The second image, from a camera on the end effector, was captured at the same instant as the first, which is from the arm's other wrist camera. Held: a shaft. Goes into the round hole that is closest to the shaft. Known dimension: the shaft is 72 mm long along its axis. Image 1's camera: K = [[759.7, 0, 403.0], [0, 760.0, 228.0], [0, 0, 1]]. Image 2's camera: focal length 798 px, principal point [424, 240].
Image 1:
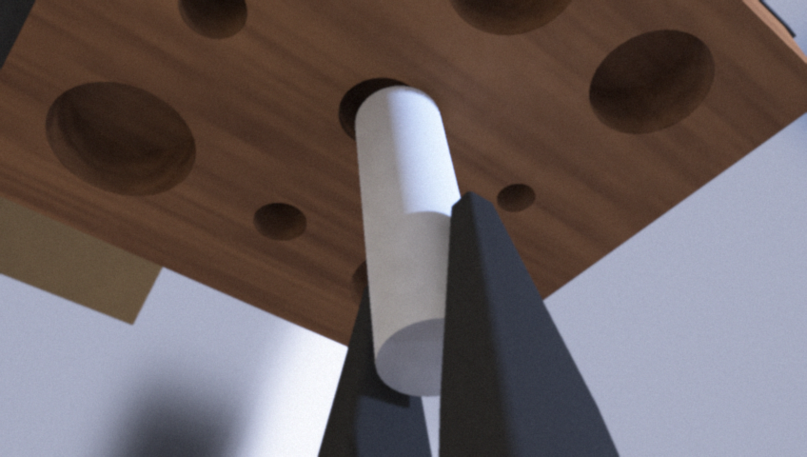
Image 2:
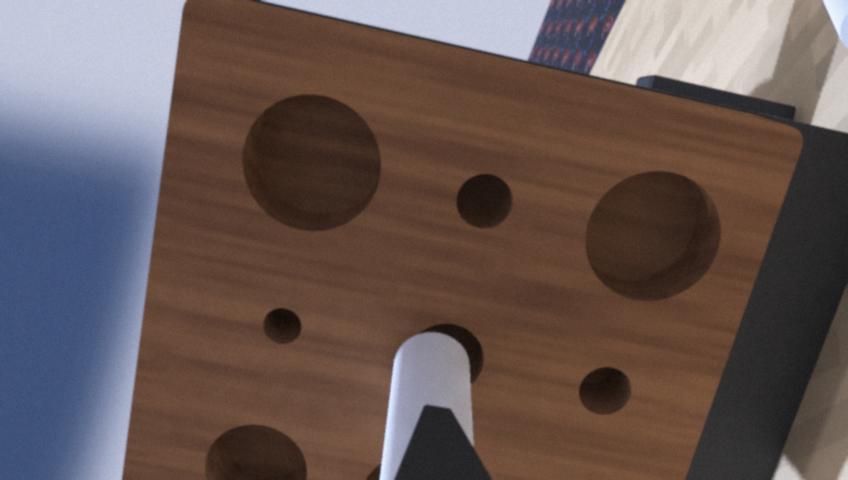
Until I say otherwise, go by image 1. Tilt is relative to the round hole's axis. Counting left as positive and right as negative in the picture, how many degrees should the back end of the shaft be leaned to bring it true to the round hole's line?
4°
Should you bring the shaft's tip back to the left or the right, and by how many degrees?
The right, 4°
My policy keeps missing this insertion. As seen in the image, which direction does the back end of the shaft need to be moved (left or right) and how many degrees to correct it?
Left, 4 degrees
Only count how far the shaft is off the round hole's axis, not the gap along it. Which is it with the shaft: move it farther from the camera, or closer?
Move it closer to the camera, 1.0 mm.
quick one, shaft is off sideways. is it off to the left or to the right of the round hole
to the right
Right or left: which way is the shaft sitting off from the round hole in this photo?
right
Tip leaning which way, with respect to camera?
Away from the camera.
